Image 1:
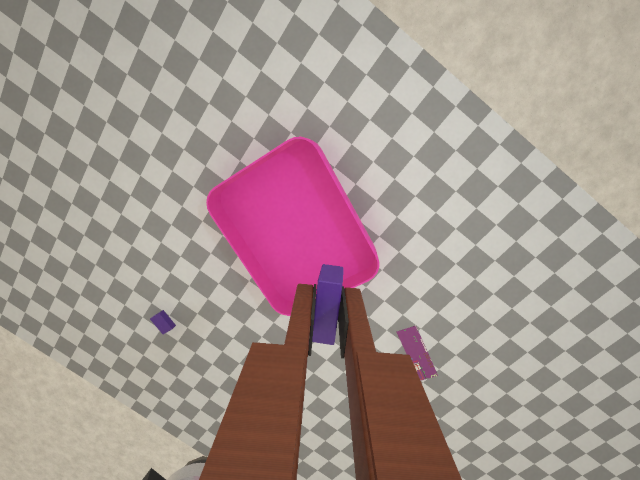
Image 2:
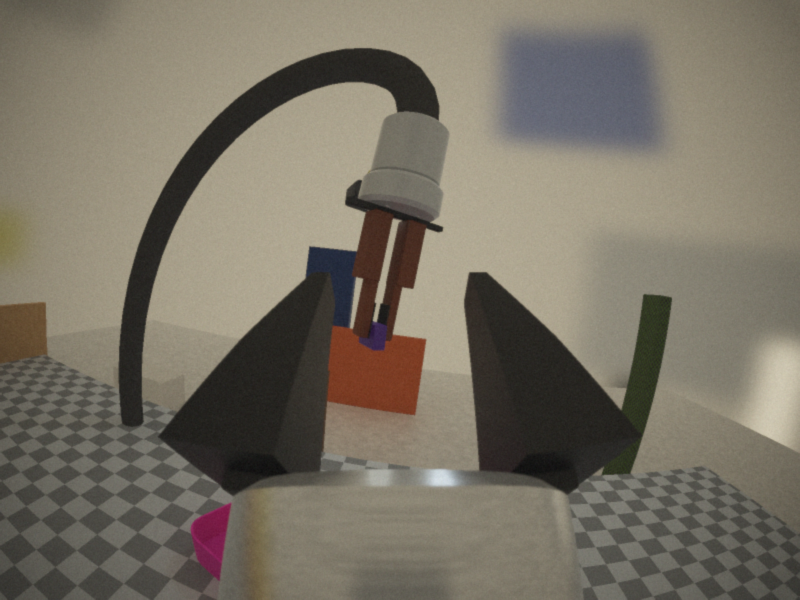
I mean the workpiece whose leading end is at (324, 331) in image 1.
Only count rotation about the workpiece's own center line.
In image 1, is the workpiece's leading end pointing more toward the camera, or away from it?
away

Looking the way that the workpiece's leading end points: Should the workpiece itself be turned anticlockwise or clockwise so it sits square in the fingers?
anticlockwise

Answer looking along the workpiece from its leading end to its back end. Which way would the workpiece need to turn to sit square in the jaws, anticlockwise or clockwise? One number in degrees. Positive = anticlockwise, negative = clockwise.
-5

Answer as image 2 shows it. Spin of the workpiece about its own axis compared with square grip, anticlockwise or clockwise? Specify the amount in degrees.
5° anticlockwise
